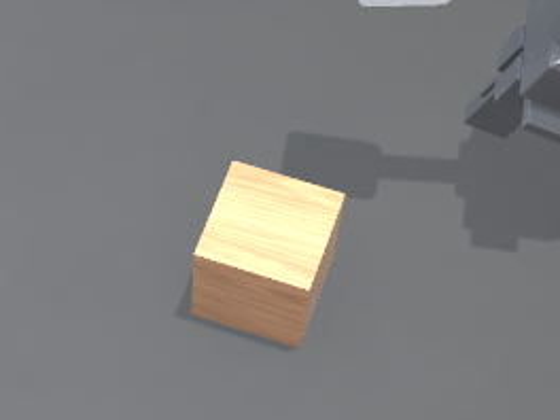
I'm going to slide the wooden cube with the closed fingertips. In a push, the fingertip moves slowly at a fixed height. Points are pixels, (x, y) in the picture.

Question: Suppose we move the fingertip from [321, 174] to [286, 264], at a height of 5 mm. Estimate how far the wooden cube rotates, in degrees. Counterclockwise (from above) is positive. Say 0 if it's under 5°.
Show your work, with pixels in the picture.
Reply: In the picture, it goes mostly down.
The center of mass is at [266, 255]. Projected to the push's height, it's at [263, 279].
The push's line passes right of the center of mass.
Pushing down, right of the center of mass, turns it clockwise.
Answer: -23
